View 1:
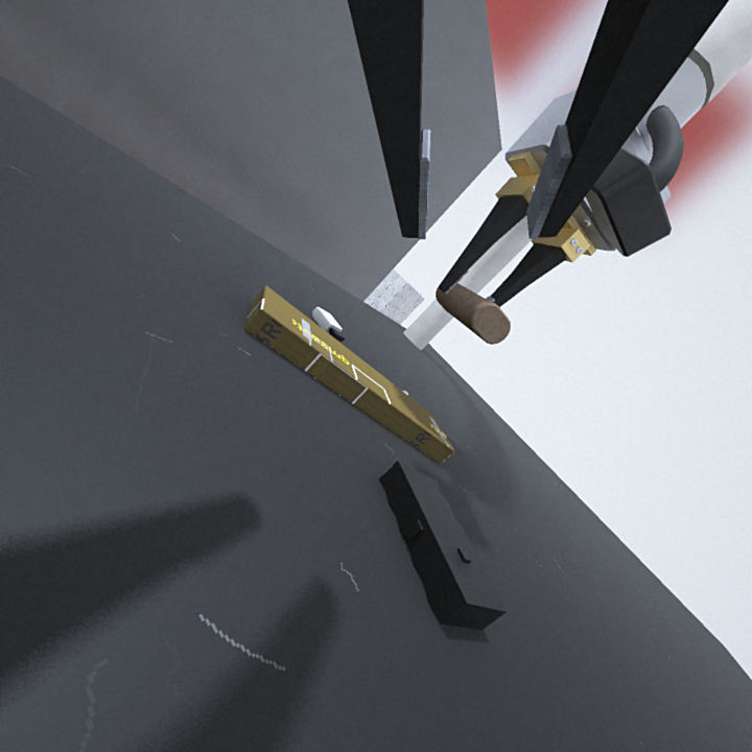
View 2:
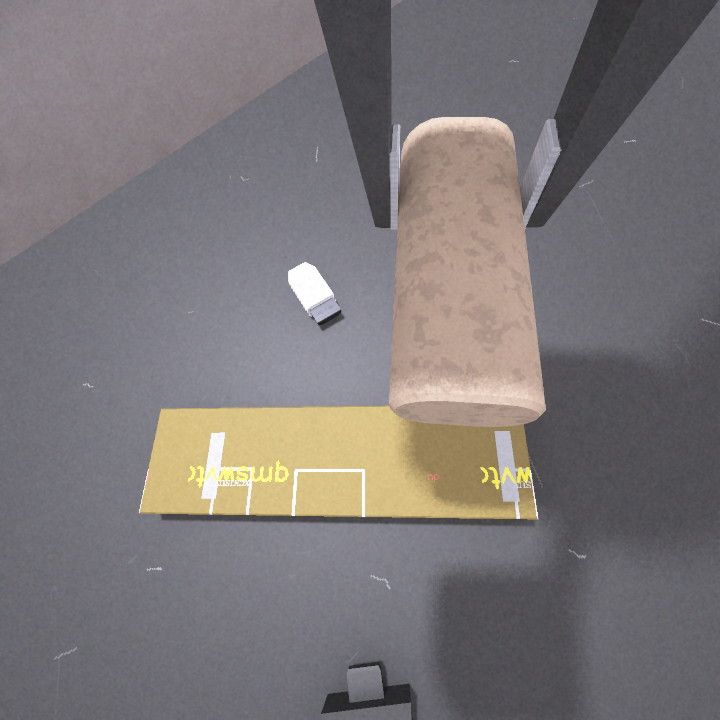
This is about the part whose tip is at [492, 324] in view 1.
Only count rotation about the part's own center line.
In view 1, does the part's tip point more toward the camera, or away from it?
Toward
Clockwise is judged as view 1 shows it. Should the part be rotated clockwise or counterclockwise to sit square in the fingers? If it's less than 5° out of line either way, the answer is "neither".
neither
